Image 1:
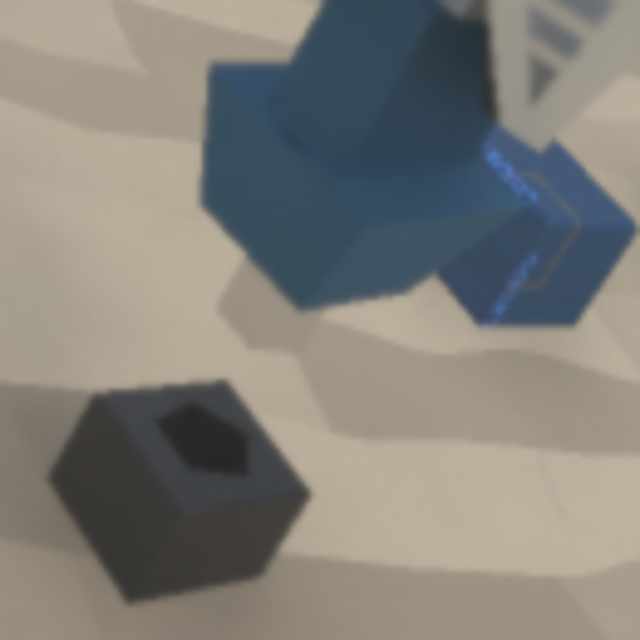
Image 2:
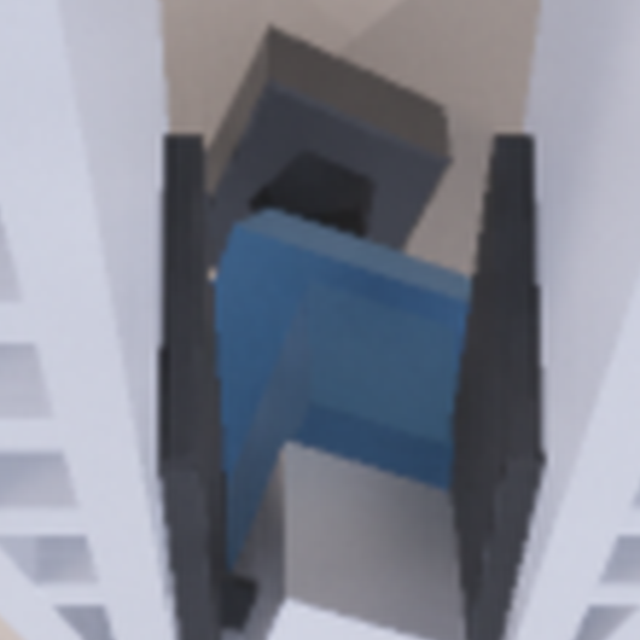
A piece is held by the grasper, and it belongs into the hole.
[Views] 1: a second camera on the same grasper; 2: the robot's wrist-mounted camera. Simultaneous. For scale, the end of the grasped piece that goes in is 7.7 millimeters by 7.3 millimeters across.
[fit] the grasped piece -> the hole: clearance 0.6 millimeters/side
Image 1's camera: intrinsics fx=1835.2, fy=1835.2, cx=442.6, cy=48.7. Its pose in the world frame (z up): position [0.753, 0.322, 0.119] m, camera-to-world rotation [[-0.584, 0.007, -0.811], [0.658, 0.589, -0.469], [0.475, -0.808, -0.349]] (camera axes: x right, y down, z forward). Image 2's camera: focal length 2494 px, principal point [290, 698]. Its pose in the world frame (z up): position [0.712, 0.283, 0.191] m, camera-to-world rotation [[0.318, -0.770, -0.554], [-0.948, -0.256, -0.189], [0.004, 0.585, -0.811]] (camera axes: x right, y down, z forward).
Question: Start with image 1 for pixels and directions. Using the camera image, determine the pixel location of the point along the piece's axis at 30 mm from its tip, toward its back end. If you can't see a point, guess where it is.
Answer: [440, 17]
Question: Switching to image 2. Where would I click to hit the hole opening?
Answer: [315, 211]
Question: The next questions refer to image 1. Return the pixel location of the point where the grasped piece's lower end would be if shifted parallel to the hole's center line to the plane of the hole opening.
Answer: [192, 441]
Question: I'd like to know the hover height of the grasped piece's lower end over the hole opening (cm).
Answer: 1.25 cm
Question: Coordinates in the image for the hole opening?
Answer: [206, 440]
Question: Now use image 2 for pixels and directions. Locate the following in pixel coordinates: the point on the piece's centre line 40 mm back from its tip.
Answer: [338, 617]
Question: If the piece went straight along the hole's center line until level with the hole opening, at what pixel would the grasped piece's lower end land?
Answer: [325, 194]
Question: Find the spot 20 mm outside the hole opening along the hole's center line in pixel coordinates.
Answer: [319, 347]
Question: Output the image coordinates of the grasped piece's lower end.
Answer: [328, 275]
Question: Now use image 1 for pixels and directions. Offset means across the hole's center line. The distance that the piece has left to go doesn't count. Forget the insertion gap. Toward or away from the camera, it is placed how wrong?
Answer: Too much toward the camera
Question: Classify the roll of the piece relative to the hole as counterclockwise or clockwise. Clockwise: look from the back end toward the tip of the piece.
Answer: Counterclockwise
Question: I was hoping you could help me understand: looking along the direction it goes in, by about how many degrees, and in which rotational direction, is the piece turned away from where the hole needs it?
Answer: 6° counterclockwise
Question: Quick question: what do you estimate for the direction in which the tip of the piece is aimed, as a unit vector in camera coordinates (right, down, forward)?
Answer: [-0.48, 0.80, 0.36]
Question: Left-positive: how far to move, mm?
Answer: -1.0 mm
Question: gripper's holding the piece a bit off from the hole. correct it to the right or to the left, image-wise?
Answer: to the right
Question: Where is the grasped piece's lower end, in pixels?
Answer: [260, 325]
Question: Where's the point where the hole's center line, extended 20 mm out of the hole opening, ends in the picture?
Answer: [316, 252]
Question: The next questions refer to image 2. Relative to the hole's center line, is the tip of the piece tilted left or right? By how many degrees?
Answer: 0°
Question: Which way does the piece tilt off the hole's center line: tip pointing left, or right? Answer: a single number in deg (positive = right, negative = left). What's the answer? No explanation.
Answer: 0
